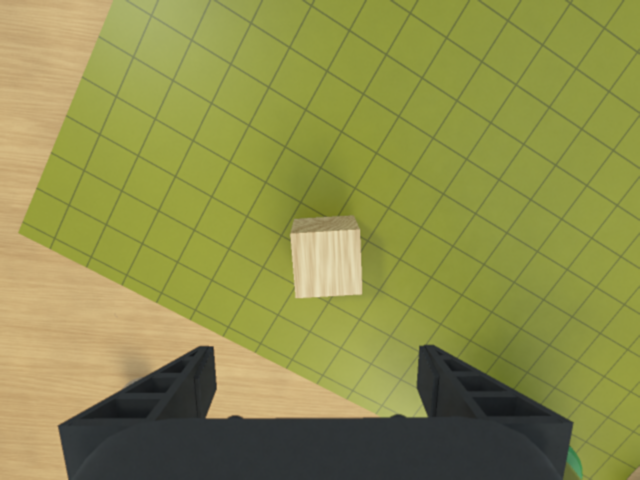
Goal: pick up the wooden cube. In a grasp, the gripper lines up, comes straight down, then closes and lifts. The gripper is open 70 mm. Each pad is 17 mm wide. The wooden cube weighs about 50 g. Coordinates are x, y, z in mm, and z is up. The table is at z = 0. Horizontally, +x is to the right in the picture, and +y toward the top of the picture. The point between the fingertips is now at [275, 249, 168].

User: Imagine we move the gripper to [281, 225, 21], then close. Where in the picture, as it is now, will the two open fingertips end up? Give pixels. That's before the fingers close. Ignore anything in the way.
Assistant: [274, 279] and [373, 279]

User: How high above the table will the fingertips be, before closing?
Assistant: 21 mm

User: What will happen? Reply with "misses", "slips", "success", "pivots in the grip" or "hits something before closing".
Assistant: success

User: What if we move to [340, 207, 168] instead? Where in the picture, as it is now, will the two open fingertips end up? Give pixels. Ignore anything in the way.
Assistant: [395, 465] and [581, 464]
